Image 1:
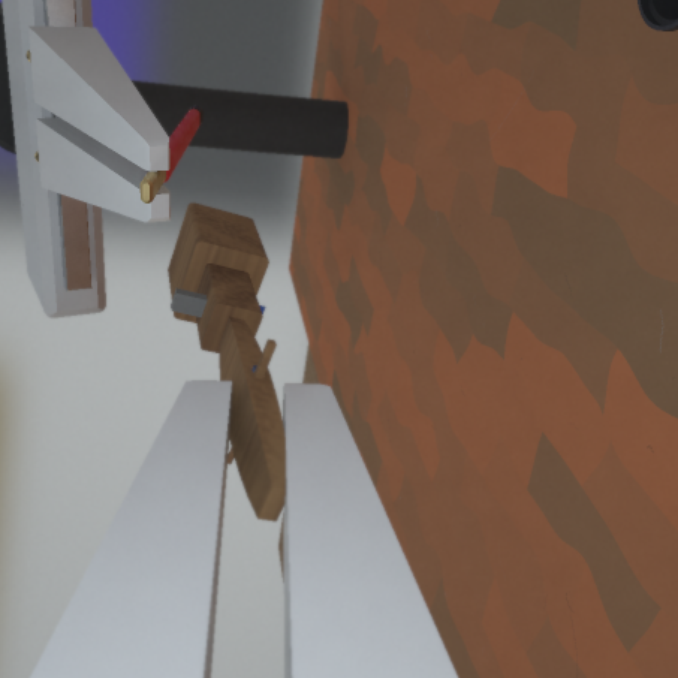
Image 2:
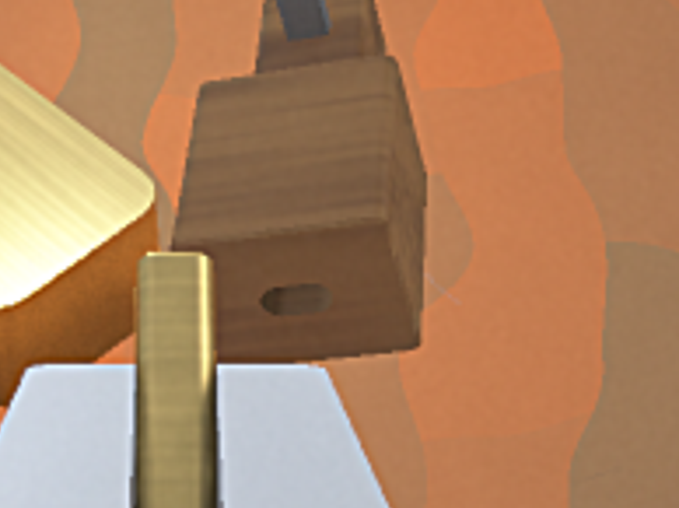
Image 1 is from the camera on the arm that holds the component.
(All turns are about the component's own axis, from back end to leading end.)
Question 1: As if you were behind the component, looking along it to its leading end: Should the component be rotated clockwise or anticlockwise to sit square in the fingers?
Anticlockwise
